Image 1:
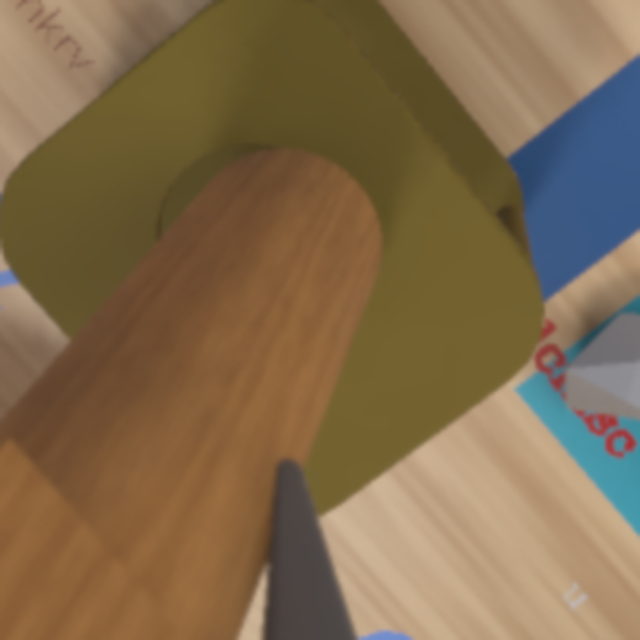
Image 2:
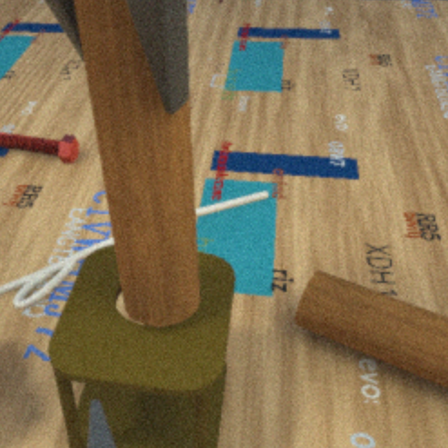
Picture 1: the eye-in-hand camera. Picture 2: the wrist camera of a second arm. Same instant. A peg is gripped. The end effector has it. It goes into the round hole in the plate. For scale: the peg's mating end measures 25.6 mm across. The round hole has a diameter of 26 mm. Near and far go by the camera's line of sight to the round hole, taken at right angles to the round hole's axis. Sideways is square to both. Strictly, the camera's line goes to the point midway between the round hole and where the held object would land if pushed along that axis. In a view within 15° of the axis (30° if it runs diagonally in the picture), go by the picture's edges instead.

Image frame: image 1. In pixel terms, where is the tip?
(286, 242)
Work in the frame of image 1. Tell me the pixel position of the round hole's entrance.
(253, 238)
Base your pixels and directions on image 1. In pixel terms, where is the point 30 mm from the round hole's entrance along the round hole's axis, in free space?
(220, 313)
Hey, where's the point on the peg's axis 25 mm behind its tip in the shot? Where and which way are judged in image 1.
(247, 307)
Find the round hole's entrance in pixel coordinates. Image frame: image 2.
(152, 297)
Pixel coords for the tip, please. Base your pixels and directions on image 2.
(161, 300)
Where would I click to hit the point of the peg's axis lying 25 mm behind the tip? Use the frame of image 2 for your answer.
(155, 239)
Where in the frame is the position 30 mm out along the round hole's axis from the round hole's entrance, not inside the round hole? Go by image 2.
(150, 227)
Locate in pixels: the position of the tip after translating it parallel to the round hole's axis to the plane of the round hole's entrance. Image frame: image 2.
(161, 304)
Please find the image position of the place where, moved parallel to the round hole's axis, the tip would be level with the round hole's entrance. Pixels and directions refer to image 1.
(287, 237)
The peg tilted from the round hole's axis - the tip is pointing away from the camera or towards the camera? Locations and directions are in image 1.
Towards
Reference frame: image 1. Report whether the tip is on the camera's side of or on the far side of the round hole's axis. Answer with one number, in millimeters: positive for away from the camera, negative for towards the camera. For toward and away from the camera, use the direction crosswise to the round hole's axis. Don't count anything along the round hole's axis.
-1.9
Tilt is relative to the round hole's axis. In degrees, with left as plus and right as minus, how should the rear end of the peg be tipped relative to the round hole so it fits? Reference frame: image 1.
-4°
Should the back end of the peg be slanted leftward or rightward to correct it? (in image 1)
It should be slanted rightward.
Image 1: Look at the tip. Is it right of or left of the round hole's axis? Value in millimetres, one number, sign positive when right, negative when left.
4.2
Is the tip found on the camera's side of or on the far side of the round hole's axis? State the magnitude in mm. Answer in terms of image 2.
3.5 mm to the camera's side
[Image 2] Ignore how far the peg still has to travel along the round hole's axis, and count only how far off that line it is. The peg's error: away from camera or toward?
Toward the camera.
